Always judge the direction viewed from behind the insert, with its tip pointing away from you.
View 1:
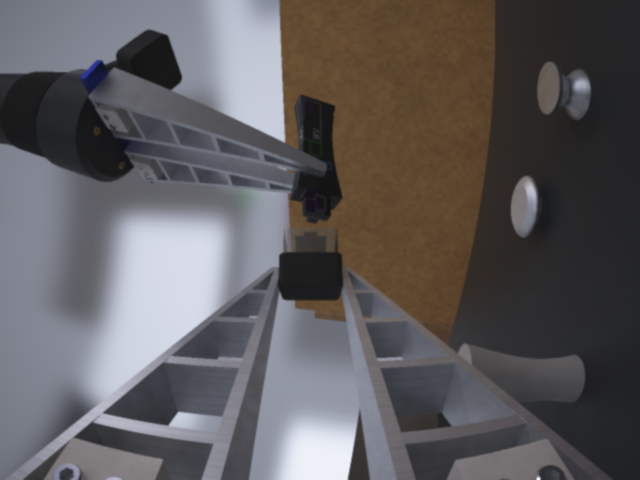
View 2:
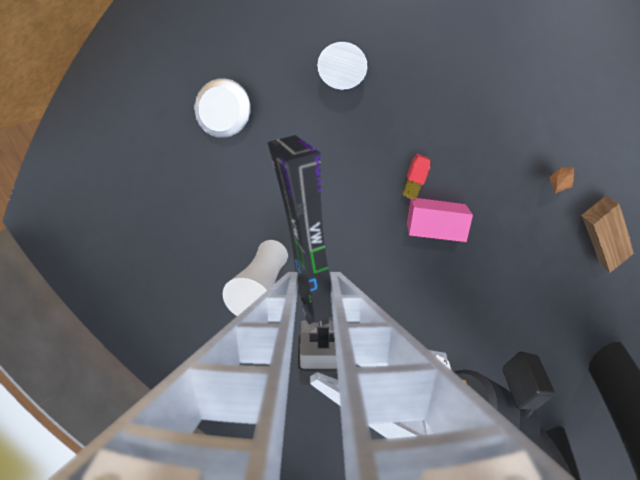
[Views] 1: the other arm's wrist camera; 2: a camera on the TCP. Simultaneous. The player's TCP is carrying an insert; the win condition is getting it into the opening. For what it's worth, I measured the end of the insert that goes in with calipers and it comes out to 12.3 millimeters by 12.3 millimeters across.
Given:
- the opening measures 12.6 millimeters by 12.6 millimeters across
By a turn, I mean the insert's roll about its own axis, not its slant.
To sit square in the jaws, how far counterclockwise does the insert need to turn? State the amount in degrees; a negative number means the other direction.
-23
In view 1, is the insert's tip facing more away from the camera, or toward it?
Toward
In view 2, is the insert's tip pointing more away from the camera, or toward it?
Away
